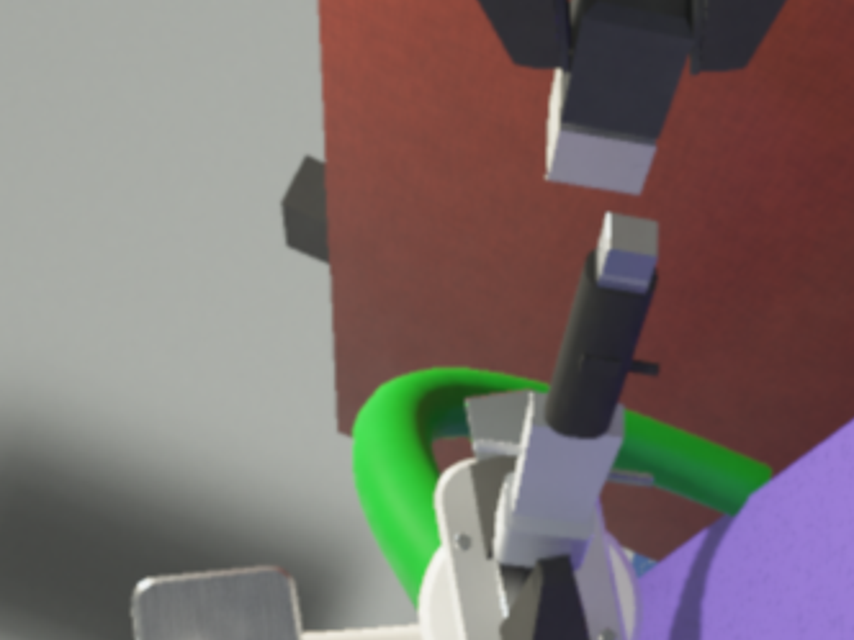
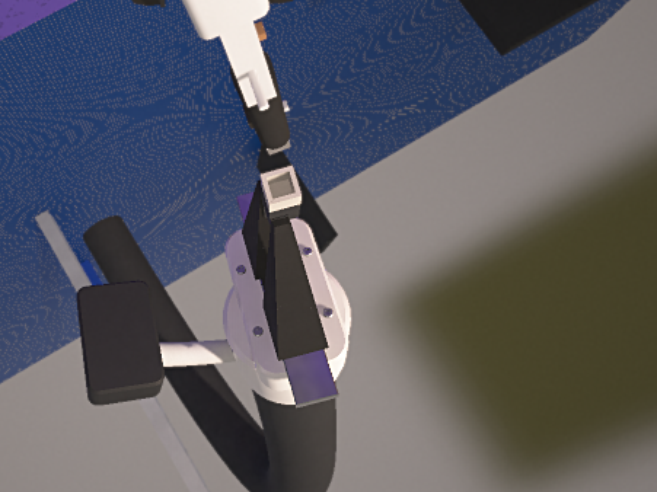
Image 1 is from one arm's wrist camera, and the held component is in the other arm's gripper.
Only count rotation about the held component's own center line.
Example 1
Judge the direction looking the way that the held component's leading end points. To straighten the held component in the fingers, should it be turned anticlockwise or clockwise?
Clockwise
